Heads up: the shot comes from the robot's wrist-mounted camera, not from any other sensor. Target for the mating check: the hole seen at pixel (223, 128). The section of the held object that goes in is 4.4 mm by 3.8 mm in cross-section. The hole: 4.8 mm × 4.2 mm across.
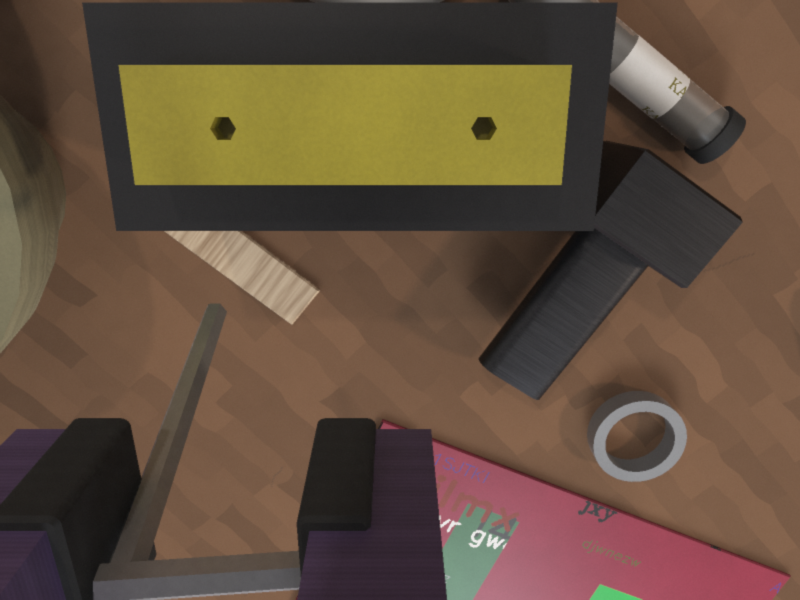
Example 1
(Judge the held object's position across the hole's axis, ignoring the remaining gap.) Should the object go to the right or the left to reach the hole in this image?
The right

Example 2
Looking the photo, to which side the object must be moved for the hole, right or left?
Right

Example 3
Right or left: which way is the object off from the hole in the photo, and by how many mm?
Left, 4 mm

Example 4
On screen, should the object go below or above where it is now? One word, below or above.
above

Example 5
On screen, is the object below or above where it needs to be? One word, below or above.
below

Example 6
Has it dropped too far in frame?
Yes

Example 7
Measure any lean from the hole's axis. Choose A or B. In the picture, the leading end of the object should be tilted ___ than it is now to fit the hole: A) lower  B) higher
A

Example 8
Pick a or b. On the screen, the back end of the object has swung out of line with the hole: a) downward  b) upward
a

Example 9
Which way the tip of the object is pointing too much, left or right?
It points too much to the left.
